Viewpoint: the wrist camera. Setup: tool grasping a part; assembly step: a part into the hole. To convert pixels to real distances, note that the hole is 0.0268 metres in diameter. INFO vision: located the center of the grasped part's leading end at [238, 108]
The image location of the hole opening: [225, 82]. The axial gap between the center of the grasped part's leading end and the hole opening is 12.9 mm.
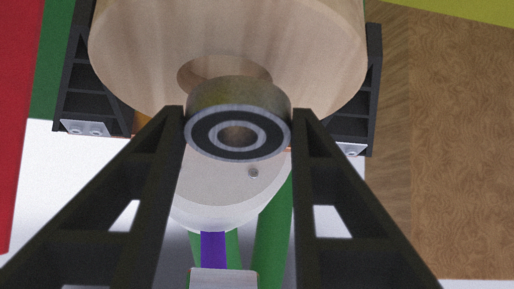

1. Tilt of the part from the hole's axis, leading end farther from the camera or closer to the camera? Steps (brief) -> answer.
If it were straight, the part would be seen about 62° from end-on
It's seen about 55° from end-on
Its tail end leans 62 - 55 = 7° closer to the camera, so its leading end points farther from the camera
Final answer: Farther

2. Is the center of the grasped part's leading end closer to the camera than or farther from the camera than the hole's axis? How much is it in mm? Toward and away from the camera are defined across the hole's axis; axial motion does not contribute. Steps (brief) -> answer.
Leading end at [238, 108], hole at [225, 82]
Gap along the axis ≈ 12.9 mm
Pushed straight in, it lands at [241, 64]
Its miss has a component of 18.8 px closer to the camera
Scale that way ≈ 2.0 px/mm
Offset = 18.8 / 2.0 = 9.4 mm
Final answer: 9.4 mm closer

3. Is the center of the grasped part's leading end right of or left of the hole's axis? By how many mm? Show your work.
Leading end at [238, 108], hole at [225, 82]
Gap along the axis ≈ 12.9 mm
Pushed straight in, it lands at [241, 64]
Its miss has a component of 15.1 px right
Scale that way ≈ 3.72 px/mm
Offset = 15.1 / 3.72 = 4.1 mm
Final answer: 4.1 mm right

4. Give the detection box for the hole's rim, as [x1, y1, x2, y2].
[176, 54, 273, 105]

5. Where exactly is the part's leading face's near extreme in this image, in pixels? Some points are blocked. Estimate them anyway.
[241, 75]

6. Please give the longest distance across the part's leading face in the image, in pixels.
105

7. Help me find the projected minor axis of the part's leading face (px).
61

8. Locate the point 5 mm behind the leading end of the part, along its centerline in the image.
[238, 125]

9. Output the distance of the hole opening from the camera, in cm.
12.7 cm

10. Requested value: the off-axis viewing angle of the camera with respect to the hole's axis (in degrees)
59

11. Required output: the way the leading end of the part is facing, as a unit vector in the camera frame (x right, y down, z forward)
[0.02, -0.85, 0.52]

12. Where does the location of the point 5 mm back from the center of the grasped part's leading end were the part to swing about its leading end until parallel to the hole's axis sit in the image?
[237, 127]
